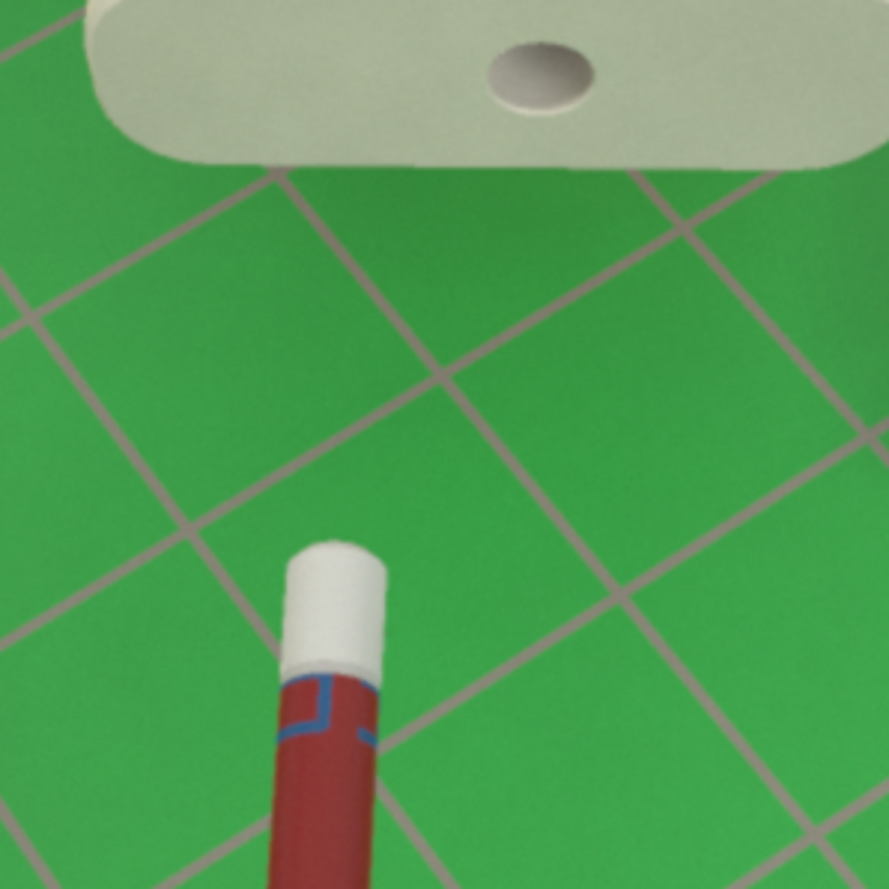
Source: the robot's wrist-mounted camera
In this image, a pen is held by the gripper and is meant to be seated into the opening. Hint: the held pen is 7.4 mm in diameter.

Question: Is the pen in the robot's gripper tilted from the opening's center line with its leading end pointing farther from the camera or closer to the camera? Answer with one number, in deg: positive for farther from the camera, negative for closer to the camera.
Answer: +0.8
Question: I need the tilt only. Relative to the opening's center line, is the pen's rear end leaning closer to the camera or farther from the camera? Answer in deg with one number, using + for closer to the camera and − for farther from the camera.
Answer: +0.8
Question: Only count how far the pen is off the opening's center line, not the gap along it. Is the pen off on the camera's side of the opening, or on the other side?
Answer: the other side
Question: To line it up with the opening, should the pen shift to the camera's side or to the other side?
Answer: the camera's side
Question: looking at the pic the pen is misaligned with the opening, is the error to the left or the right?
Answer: to the left
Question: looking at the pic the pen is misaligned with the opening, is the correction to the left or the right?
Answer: to the right
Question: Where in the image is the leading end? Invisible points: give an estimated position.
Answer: (337, 559)
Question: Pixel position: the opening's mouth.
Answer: (540, 79)
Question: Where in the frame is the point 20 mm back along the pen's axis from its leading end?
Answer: (323, 808)
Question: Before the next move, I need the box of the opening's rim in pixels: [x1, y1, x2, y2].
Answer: [487, 45, 593, 113]
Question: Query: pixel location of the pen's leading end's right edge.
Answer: (373, 560)
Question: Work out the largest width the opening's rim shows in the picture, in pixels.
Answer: 106 px
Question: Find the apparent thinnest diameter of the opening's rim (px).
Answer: 68 px
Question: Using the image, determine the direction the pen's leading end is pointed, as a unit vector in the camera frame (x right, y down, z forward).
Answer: [0.04, -0.92, 0.40]
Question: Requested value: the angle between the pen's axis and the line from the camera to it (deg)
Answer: 61.9 deg
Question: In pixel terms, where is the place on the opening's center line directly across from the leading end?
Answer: (529, 561)
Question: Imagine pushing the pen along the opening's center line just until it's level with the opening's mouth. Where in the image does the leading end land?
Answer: (364, 79)
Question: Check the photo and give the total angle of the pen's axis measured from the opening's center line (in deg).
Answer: 0.8 deg
